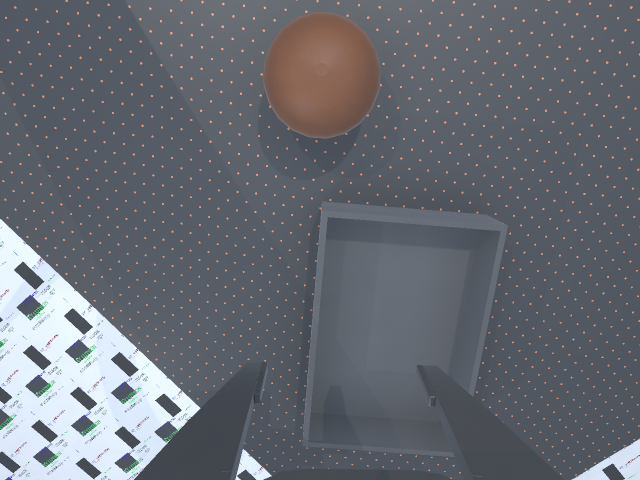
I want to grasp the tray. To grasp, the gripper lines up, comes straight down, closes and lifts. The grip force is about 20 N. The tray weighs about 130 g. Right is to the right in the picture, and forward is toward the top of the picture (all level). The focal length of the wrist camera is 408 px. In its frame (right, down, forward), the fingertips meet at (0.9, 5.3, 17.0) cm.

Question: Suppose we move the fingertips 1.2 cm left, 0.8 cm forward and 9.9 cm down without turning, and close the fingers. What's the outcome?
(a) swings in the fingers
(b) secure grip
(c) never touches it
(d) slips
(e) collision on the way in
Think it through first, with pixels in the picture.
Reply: Open fingertips: (267, 270) and (363, 271)
Their height above the table: 4.3 cm
Way in: clear.
Between the pads: nothing. They close 0.6 cm short of it.
Answer: c

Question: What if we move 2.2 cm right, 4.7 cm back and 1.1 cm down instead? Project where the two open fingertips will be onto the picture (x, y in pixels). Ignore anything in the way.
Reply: (320, 441) and (451, 443)

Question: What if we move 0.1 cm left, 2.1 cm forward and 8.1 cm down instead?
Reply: (282, 259) and (386, 261)

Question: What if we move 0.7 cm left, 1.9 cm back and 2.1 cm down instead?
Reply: (260, 377) and (390, 380)

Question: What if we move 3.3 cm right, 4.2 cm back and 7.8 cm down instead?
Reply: (337, 357) and (436, 359)

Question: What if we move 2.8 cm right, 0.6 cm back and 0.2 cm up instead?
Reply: (335, 381) and (484, 384)

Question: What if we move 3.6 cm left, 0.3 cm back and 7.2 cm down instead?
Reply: (223, 303) and (327, 305)

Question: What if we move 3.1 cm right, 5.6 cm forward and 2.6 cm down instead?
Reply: (339, 222) and (479, 224)

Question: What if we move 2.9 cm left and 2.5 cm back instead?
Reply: (201, 416) and (344, 419)
